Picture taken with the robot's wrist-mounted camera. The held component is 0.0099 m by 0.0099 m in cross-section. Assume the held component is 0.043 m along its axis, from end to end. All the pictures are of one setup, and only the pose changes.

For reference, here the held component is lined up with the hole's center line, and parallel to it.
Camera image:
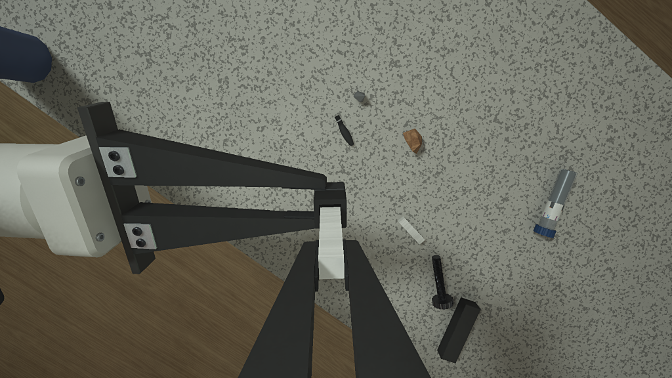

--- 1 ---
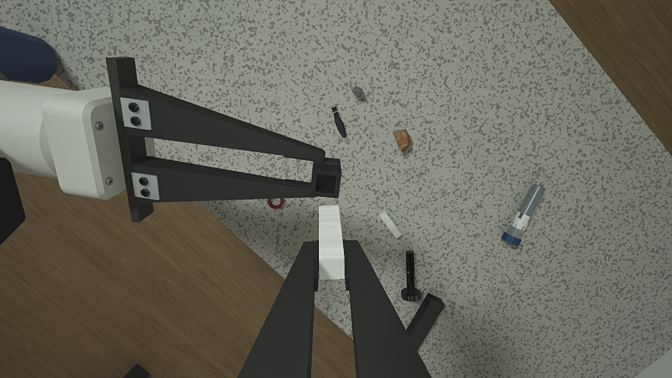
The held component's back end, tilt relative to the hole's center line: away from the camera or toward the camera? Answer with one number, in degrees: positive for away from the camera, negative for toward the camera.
2
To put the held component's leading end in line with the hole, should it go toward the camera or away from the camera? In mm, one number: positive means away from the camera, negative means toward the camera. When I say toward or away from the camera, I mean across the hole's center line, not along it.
-4.5
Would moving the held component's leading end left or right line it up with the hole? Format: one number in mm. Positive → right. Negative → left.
-1.8
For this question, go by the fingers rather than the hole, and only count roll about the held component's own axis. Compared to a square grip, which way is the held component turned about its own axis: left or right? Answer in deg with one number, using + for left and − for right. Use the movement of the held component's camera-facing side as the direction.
-1
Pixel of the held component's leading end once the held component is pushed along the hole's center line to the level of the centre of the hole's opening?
(328, 191)

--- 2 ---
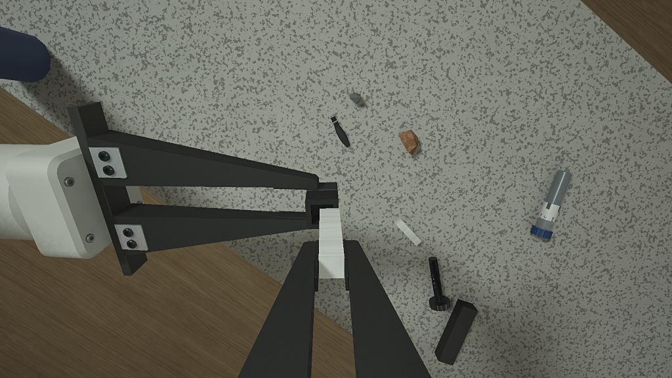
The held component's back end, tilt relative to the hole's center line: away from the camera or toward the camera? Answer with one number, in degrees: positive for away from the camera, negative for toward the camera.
-1
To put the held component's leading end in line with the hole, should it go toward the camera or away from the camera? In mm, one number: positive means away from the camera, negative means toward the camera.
-1.2
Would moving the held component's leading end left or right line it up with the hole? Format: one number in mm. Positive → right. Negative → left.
-3.7
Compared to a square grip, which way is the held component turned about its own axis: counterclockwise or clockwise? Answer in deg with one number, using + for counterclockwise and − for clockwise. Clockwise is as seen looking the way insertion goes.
-1
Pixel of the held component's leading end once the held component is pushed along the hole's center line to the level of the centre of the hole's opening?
(329, 216)

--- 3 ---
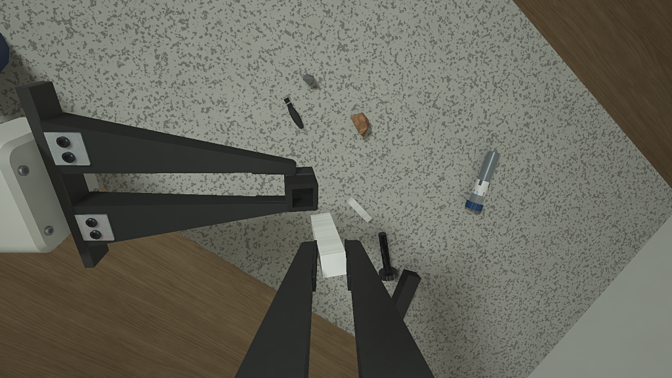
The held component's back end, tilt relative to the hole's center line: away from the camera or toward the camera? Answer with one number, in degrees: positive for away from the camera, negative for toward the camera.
-11
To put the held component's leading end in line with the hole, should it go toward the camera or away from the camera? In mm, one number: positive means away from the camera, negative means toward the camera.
-8.0
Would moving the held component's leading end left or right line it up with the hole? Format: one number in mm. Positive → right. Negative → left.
-6.0
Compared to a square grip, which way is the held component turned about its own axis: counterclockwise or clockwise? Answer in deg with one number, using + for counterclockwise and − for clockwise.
4
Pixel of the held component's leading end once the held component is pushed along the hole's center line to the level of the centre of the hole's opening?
(316, 207)

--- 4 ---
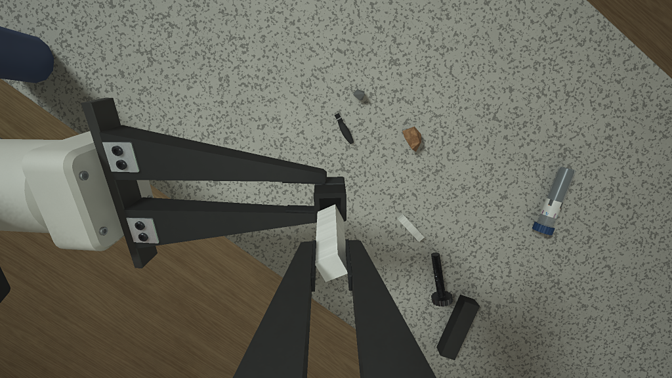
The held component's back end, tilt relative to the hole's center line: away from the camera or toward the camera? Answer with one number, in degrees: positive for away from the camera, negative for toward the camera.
0
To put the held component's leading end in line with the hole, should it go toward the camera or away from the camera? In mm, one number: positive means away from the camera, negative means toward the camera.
-1.7
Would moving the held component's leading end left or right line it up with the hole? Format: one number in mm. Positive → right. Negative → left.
0.0
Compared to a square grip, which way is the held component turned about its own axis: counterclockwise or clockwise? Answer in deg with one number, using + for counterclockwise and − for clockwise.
24
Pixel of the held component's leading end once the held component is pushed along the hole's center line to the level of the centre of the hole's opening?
(330, 210)

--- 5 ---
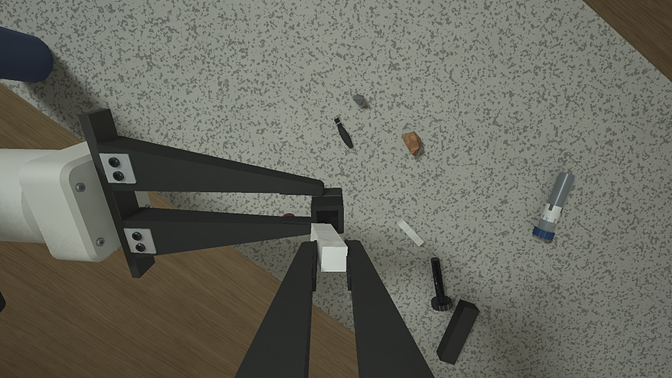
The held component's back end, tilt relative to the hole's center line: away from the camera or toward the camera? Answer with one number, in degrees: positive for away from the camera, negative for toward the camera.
-18
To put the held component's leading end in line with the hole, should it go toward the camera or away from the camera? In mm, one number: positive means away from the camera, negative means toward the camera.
-5.0
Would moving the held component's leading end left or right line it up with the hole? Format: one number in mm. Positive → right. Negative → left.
3.5
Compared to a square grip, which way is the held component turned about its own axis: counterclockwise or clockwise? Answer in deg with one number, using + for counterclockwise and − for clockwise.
-6
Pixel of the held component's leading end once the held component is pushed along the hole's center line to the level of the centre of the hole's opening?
(320, 228)

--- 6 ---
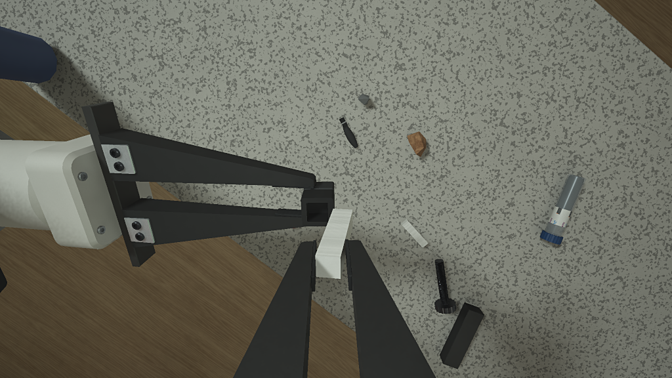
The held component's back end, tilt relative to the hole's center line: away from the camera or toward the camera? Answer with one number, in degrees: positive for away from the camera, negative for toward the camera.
-1
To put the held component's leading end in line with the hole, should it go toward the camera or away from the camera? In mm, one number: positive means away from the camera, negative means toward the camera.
1.4
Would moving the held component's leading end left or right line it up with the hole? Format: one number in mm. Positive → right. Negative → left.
-13.5
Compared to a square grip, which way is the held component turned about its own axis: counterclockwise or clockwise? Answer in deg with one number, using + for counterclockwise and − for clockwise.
0
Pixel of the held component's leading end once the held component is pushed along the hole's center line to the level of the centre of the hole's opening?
(343, 212)

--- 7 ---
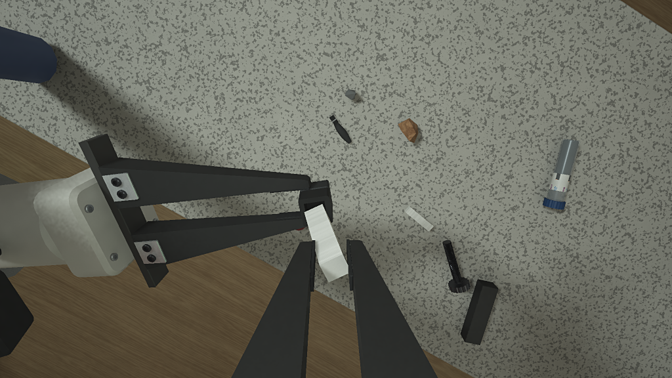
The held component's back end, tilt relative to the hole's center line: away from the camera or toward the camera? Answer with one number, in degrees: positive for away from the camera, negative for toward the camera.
0
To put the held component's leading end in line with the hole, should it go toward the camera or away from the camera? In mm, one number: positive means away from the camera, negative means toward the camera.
4.6
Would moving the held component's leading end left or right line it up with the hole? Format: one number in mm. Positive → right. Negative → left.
-0.8
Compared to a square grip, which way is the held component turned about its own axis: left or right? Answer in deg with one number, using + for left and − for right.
20
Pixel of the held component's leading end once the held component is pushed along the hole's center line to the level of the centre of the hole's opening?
(317, 204)
